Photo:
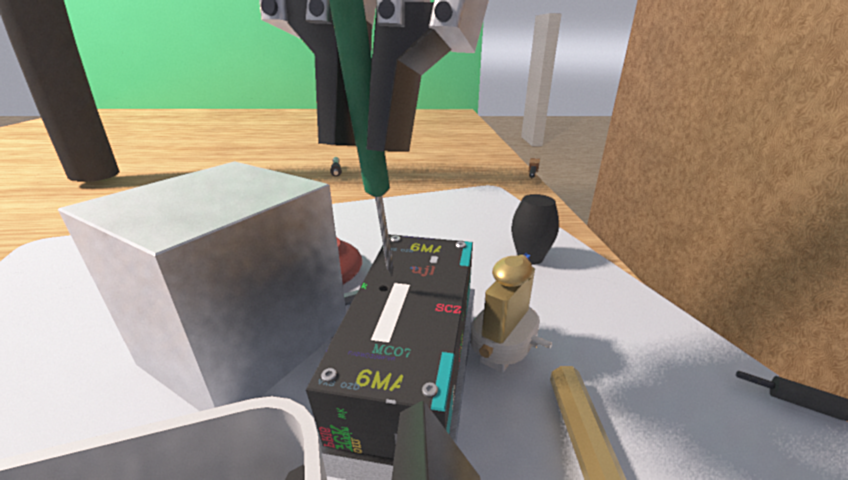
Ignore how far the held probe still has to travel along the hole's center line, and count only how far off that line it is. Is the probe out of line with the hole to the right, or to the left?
right
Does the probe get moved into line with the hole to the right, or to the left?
left
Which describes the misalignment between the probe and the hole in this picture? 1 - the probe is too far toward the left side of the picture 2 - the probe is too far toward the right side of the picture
2
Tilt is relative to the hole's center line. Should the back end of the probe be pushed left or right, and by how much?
Right, 3.6°
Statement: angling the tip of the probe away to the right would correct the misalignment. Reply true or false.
false
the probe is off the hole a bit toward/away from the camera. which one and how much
toward, 1.6 mm
